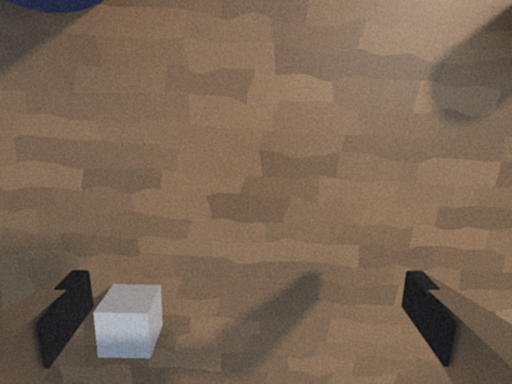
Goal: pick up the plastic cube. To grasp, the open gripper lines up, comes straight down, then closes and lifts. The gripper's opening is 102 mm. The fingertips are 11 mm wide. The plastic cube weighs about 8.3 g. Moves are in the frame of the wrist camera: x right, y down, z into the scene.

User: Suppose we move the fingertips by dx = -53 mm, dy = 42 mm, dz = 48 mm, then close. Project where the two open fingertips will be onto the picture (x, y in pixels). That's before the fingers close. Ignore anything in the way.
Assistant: (23, 352) and (245, 351)

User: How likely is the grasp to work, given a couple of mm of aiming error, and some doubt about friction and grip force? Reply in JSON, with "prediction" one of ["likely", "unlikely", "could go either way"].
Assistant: {"prediction": "unlikely"}

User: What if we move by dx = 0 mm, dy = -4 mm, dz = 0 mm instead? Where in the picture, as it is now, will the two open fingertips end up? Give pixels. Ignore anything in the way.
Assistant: (92, 277) and (402, 277)
